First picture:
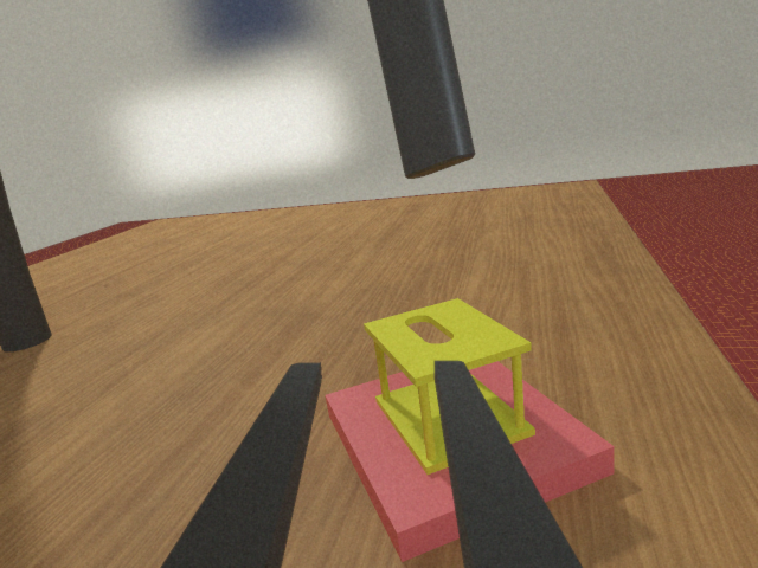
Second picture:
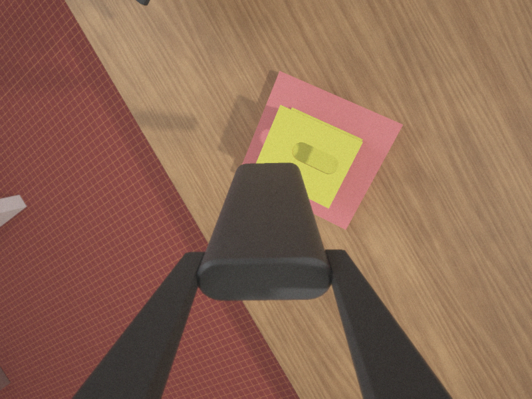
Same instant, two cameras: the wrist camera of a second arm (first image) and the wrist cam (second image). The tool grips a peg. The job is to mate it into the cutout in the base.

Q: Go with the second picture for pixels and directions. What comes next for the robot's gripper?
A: Swing the peg's tail end 15 degrees to the left and 7 degrees toward the top of the picture, pivoting on its tip. Twist it 24 degrees clockwise, as seen from its tail end. Move the peg 18 mm to the right and 2 mm toward the top of the picture. Then push it straight in.
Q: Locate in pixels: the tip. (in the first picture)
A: (439, 168)
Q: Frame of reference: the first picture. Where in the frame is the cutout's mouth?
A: (428, 328)
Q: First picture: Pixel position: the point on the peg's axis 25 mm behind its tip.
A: (428, 117)
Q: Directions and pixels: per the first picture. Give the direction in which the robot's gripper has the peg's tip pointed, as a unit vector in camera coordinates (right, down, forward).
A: [0.21, 0.98, 0.05]
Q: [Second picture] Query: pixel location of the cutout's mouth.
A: (314, 158)
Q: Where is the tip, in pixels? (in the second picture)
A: (267, 174)
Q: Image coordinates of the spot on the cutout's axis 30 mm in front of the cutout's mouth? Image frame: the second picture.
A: (309, 161)
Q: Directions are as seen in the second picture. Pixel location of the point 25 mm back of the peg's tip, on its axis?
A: (267, 186)
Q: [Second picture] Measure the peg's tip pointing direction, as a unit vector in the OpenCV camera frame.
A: [0.02, -0.34, 0.94]
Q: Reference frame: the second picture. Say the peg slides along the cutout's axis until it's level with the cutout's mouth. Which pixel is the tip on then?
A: (294, 159)
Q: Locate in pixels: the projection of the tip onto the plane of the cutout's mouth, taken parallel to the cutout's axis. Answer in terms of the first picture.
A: (455, 334)
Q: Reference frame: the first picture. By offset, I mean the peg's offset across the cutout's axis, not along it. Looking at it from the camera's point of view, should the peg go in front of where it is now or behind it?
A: behind
